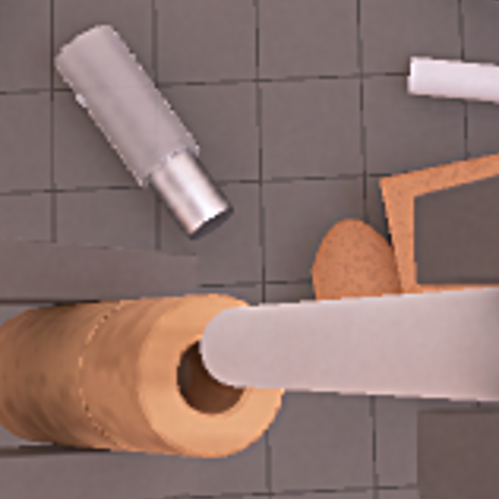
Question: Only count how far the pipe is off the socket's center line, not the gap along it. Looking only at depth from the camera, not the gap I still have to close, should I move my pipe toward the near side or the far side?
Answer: Toward the far side.
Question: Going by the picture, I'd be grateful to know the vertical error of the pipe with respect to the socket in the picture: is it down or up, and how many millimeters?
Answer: Up, 2.9 mm
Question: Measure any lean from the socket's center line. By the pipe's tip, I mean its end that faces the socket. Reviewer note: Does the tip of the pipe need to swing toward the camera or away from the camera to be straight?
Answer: The tip needs to swing 10° toward the camera.
